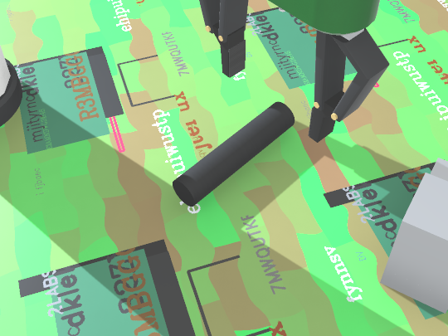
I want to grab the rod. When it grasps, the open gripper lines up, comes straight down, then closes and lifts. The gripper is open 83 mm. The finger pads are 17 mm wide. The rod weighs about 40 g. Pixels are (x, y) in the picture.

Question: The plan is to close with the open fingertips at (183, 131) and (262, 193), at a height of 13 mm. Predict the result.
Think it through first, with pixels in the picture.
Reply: Way in: clear.
The fingers overlap it by 10 mm from their tips.
Width at the pads: 22 mm
Once gripped, the pads press on it about 5° from head-on.
Weight: about 40 g
Center of mass: (236, 151), 15 mm horizontally from the middle of where it's gripped
The pads can hold that.
Answer: It's held firmly, and lifts cleanly.
